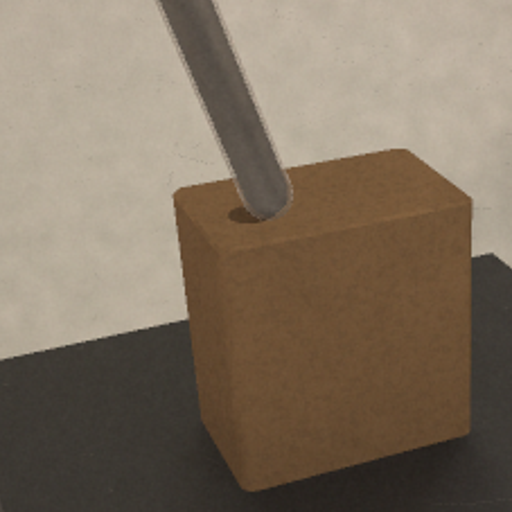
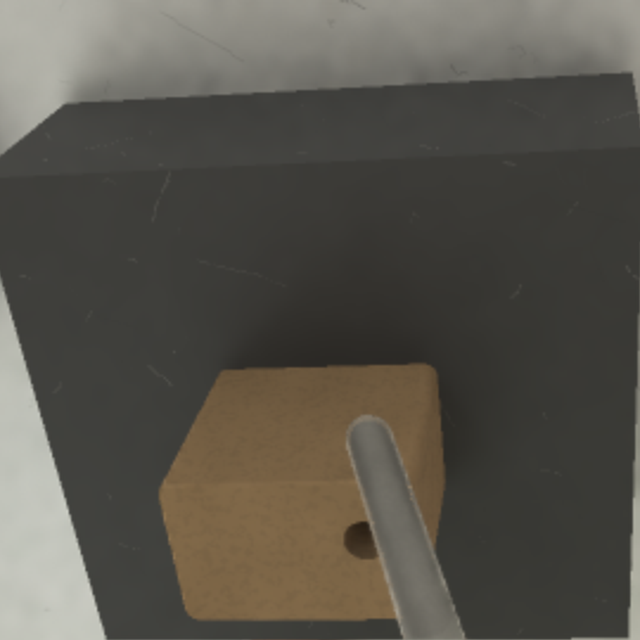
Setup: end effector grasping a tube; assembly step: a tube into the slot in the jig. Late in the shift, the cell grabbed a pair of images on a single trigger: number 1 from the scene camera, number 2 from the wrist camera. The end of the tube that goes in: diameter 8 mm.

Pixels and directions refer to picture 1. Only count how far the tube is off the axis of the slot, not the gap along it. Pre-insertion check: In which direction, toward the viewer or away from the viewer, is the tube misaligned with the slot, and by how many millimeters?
Toward the viewer, 30.6 mm
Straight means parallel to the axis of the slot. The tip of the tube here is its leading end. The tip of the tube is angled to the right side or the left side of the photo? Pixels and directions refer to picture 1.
It is angled to the right side.
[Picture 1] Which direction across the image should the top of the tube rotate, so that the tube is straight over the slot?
Right
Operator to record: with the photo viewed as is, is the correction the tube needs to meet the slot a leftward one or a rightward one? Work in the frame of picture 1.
Leftward
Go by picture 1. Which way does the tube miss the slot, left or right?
right
